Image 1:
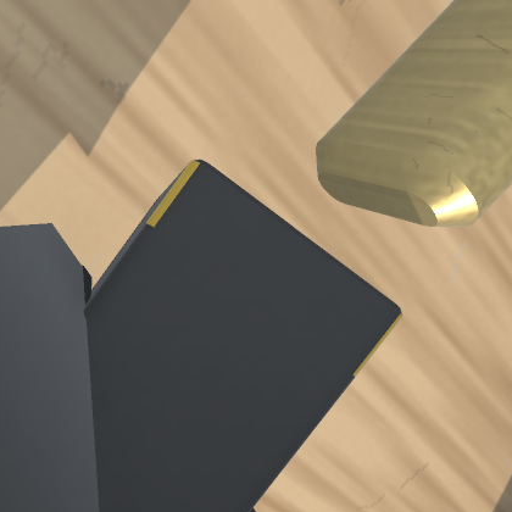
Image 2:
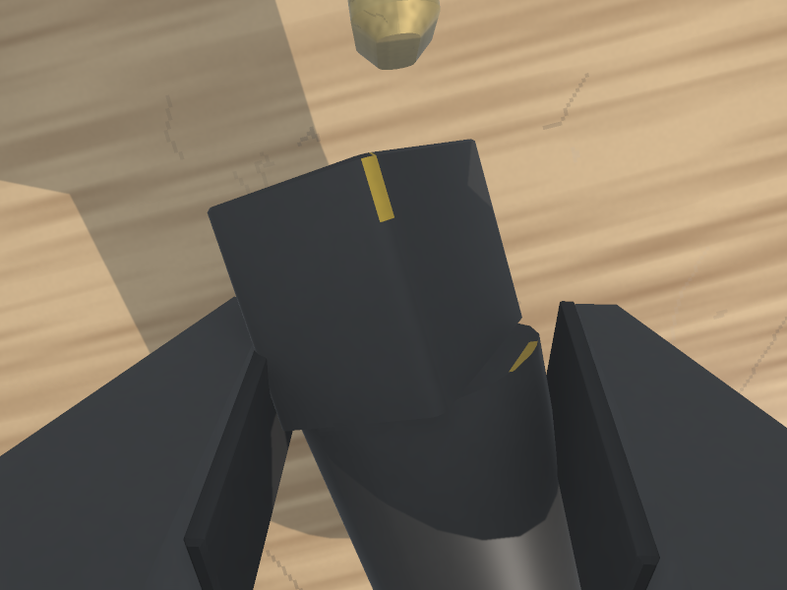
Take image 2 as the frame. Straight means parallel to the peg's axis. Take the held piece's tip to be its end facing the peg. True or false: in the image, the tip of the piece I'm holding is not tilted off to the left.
False
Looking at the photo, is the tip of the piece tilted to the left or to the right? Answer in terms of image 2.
To the left.
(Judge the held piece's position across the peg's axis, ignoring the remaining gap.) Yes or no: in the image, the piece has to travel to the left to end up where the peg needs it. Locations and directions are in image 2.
No
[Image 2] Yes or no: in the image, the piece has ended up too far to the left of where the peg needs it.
Yes
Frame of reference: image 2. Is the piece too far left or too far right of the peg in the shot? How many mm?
Left, 4.9 mm
